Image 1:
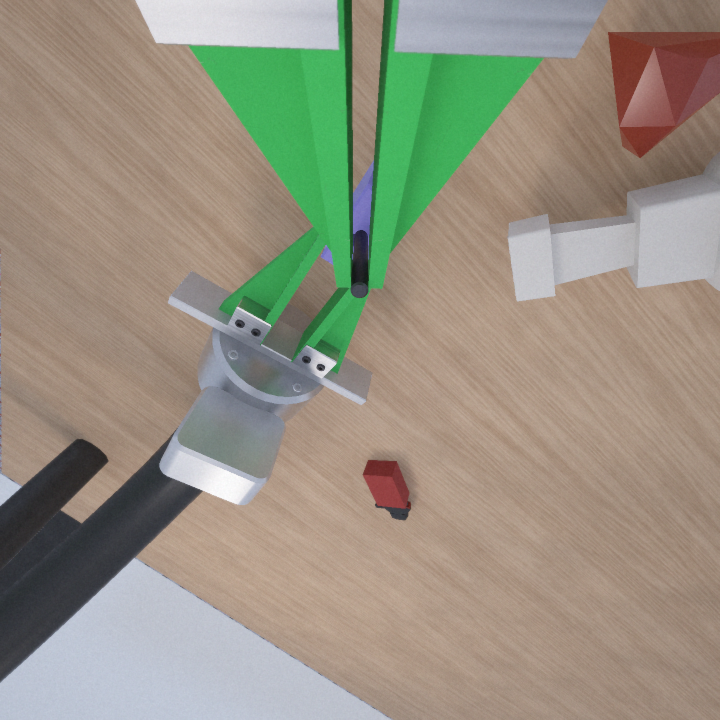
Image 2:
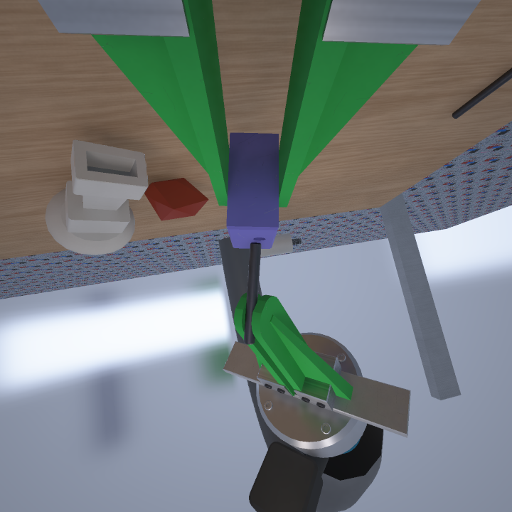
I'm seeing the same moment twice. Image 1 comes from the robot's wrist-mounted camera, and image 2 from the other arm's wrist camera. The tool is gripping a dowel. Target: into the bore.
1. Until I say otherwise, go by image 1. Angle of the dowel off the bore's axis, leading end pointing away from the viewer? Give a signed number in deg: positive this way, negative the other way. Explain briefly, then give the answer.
If it were straight, the dowel would be seen about 29° from end-on
It's seen about 19° from end-on
Its tail end leans 29 - 19 = 10° toward the viewer, so its leading end points away from the viewer
Final answer: 10
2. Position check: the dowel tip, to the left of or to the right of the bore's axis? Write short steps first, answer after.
Leading end at [361, 236], bore at [353, 240]
Gap along the axis ≈ 0.7 mm
Pushed straight in, it lands at [361, 235]
Its miss has a component of 6.1 px to the right
Scale that way ≈ 3.16 px/mm
Offset = 6.1 / 3.16 = 1.9 mm
Final answer: right
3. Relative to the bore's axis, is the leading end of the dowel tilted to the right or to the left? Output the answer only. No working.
left
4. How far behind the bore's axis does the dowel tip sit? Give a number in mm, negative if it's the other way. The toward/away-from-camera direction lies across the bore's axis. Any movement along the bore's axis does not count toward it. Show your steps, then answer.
Image 1: leading end at [361, 236], bore at [353, 240]
Image 2: leading end at [255, 242], bore at [259, 239]
Let g be the gap along the axis, d the offset away from image 1's camera, and s the offset to the right in image 1
s ≈ 1.9 mm
In image 1 it looks -2.0 mm out along the axis: 0.5 g + 0.87 d - 0.01 s = -2.0
In image 2 it looks 1.4 mm out along the axis: 0.97 g - 0.24 d + 0.06 s = 1.4
Solving: g = 0.7 mm, d = -2.7 mm
Final answer: -2.7
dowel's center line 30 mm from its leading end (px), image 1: [359, 277]
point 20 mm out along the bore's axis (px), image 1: [340, 274]
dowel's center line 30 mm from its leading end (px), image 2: [250, 322]
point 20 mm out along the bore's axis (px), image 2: [258, 294]
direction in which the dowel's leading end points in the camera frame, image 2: [0.07, -1.00, -0.02]
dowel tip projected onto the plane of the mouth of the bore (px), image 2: [255, 241]
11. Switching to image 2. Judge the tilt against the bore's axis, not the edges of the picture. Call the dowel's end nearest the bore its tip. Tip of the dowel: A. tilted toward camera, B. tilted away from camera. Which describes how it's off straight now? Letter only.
A
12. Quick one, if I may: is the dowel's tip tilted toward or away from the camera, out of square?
Toward
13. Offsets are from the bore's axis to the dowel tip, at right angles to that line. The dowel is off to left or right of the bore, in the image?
Left
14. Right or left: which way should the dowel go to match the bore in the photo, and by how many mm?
Right, 1.3 mm
